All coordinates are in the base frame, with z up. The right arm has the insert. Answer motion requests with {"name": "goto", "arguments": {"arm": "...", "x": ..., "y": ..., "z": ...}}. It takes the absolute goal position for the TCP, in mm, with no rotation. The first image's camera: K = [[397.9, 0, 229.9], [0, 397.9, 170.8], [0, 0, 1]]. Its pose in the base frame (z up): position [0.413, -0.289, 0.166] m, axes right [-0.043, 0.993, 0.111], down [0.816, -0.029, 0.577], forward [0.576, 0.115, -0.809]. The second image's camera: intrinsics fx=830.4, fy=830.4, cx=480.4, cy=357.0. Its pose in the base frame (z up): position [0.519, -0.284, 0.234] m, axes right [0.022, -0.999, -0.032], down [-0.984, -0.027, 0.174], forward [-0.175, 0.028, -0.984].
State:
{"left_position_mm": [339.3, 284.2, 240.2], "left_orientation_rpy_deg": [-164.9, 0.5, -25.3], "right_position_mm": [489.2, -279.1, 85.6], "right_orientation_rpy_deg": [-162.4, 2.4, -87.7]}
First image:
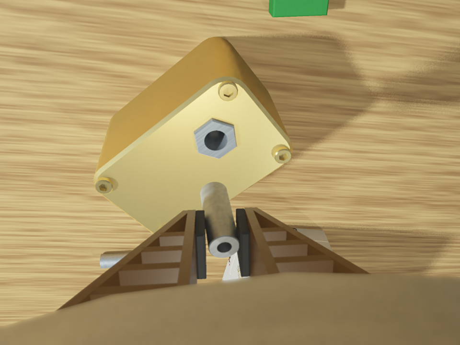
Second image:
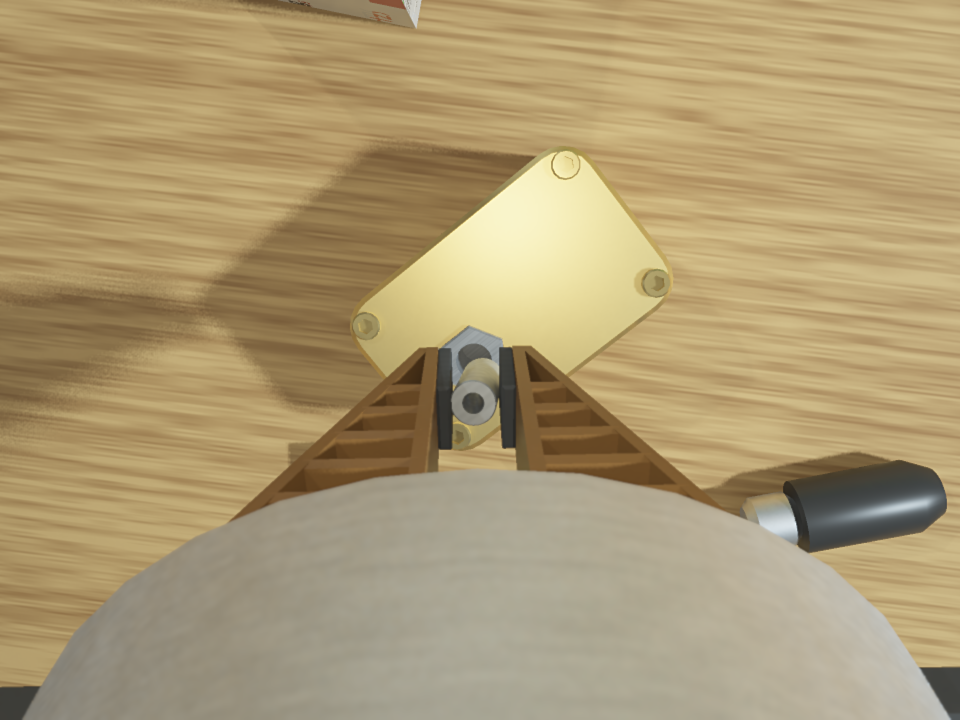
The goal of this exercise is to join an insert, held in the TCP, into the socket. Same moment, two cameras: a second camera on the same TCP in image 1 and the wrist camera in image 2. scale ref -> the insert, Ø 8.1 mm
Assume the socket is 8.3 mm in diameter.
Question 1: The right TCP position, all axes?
[489.2, -279.1, 85.6]
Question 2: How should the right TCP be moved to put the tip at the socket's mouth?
{"name": "goto", "arguments": {"arm": "right", "x": 487.6, "y": -276.3, "z": 58.4}}
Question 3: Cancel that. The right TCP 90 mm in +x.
{"name": "goto", "arguments": {"arm": "right", "x": 579.2, "y": -279.1, "z": 85.6}}
